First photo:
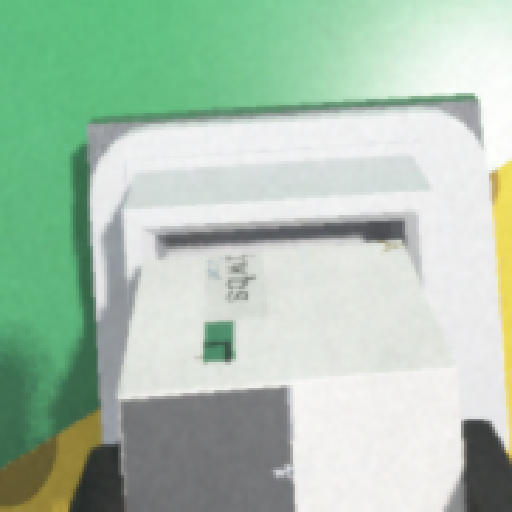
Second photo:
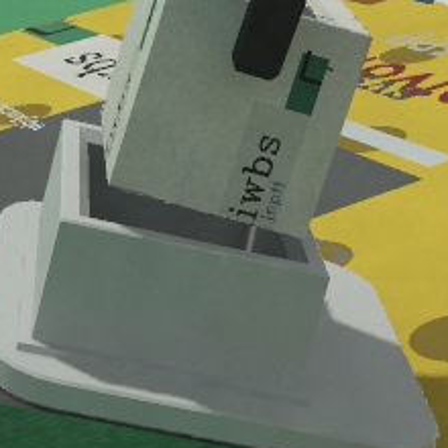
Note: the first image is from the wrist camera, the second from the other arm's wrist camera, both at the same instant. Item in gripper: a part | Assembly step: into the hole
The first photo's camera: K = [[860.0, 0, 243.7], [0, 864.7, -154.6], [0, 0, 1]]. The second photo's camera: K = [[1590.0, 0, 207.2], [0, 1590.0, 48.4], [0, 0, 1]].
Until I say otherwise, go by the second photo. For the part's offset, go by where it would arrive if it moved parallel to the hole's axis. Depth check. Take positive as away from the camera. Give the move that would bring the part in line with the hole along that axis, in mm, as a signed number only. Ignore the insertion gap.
+1
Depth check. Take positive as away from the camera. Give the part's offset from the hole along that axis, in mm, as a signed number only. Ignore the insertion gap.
-1
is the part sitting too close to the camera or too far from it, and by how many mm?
too close to the camera, 1 mm
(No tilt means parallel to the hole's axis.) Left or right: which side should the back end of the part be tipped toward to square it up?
Left
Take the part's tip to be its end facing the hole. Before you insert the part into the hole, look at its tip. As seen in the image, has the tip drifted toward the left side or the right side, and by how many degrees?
The left side, 2.9 degrees
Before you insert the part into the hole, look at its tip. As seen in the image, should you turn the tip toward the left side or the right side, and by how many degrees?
The right side, 2.9 degrees
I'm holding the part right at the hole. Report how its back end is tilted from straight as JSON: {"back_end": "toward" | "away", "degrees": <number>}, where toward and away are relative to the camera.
{"back_end": "away", "degrees": 1.8}
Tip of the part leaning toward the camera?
Yes
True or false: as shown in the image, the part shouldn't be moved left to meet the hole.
False
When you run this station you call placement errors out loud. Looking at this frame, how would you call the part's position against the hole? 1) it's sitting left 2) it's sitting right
2
